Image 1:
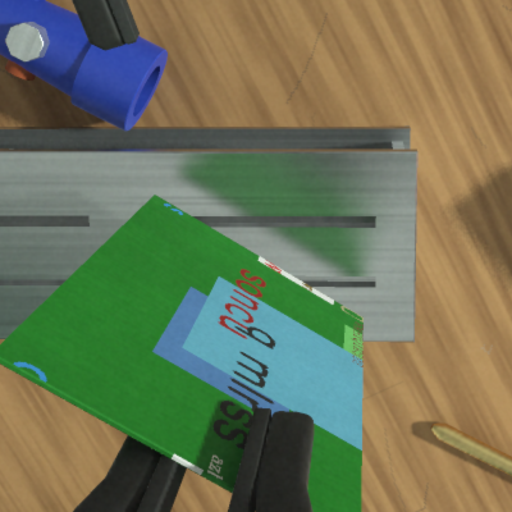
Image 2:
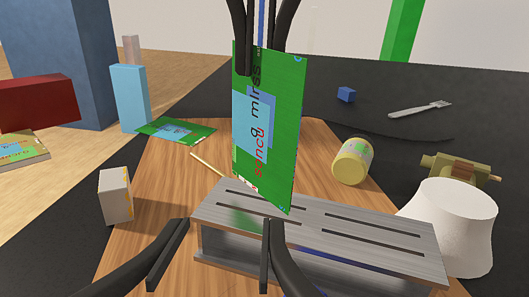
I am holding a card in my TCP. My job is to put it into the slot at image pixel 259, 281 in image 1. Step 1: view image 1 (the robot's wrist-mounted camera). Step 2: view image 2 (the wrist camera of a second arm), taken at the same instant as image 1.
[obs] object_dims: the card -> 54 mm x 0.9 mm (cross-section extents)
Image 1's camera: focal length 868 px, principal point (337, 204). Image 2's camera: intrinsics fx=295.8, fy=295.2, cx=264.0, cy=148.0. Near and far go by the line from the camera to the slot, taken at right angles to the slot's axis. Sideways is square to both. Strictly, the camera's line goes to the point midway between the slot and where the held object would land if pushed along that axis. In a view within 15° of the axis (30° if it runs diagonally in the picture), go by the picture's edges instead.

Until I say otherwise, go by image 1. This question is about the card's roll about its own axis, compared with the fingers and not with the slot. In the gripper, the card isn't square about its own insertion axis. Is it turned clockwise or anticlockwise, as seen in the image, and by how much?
clockwise, 32°
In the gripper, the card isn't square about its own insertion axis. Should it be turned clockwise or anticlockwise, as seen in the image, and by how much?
anticlockwise, 32°
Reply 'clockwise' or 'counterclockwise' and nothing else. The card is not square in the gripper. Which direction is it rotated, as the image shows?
clockwise
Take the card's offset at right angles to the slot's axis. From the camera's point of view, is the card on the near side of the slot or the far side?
The near side.
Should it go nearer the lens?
No
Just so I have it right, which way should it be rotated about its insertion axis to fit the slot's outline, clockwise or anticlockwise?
Anticlockwise
